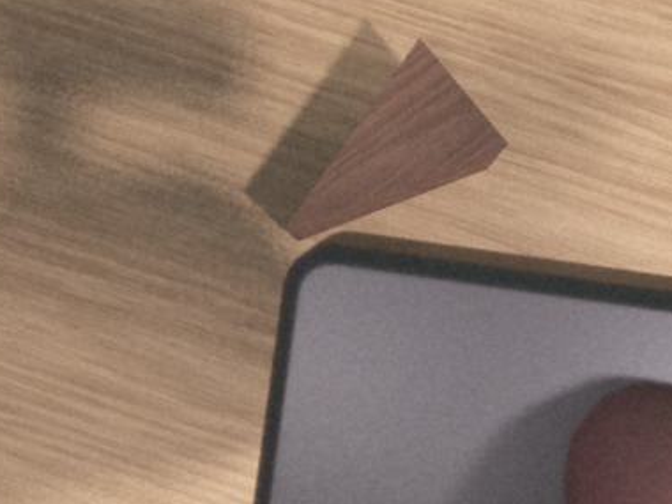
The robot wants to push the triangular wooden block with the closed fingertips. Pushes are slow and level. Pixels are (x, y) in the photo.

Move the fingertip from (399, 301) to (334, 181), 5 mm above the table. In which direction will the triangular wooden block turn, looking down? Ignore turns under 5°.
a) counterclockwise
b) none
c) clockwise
c
